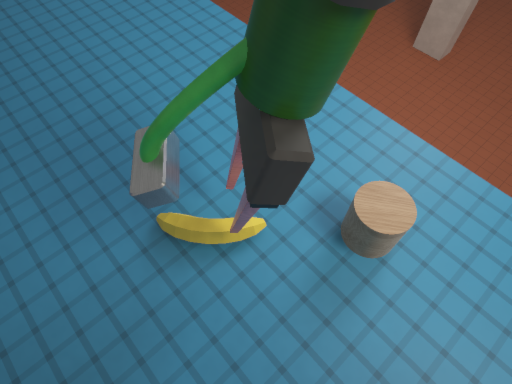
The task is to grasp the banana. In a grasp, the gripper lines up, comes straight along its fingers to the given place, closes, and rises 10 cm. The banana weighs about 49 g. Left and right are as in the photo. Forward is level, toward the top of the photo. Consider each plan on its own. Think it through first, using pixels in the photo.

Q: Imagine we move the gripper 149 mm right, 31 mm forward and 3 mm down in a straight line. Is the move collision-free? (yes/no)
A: Path of the gripper's tip: (231, 209) to (371, 185)
Height above the table: 38 mm to 35 mm
After 106 mm, a finger hits the cylinder at (354, 205).
Answer: no

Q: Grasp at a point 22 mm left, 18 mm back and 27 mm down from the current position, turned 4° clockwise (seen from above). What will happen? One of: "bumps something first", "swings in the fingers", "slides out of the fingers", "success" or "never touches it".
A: Open fingertips: (211, 216) and (210, 258)
Their height above the table: 11 mm
Way in: clear.
The fingers overlap it by 16 mm from their tips.
Width at the pads: 29 mm
Once gripped, the pads press on it head-on.
Weight: about 49 g
Center of mass: (209, 227)
The pads can hold that.
Answer: success
